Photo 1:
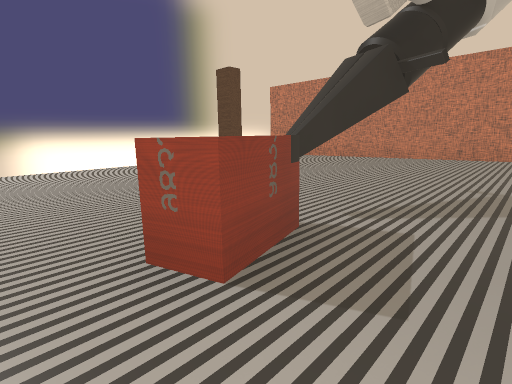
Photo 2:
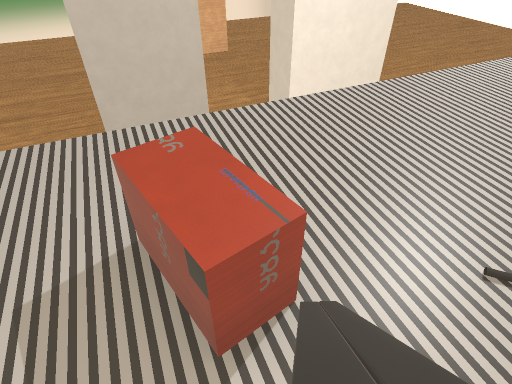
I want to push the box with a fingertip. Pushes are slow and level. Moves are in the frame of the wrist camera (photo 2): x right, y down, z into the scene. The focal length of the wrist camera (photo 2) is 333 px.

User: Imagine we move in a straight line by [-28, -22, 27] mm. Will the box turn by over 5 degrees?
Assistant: No.

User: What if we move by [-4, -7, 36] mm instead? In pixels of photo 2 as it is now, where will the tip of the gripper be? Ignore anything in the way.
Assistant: [293, 276]

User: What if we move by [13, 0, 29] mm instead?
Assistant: [335, 295]

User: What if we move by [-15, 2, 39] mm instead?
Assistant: [270, 293]

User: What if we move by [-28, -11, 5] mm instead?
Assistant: [240, 286]

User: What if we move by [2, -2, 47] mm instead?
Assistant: [304, 279]

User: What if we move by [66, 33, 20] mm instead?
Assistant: [464, 380]
